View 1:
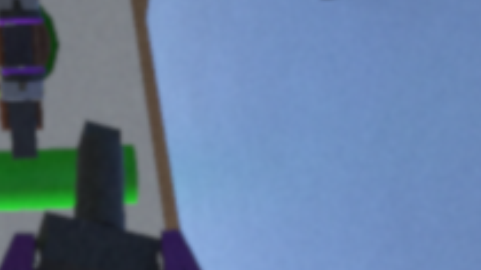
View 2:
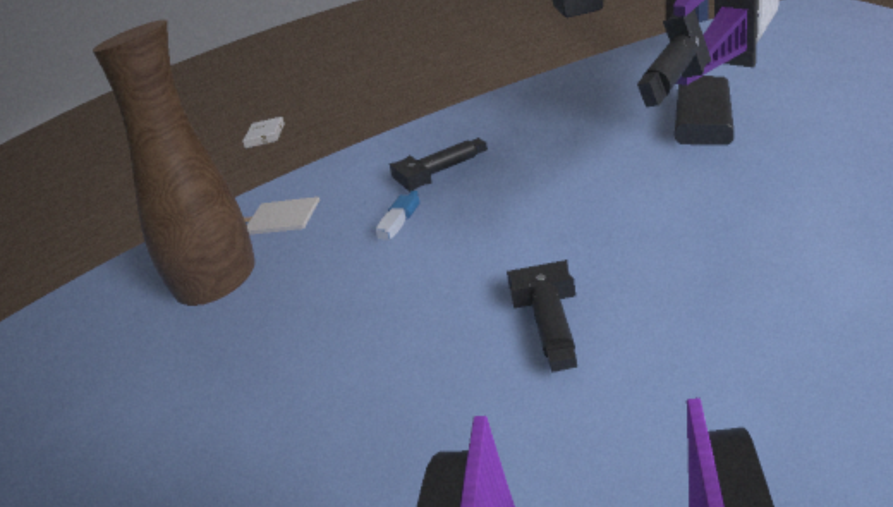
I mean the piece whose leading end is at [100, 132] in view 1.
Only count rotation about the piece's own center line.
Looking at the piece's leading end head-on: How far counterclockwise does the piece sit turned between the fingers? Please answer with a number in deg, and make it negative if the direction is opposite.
18
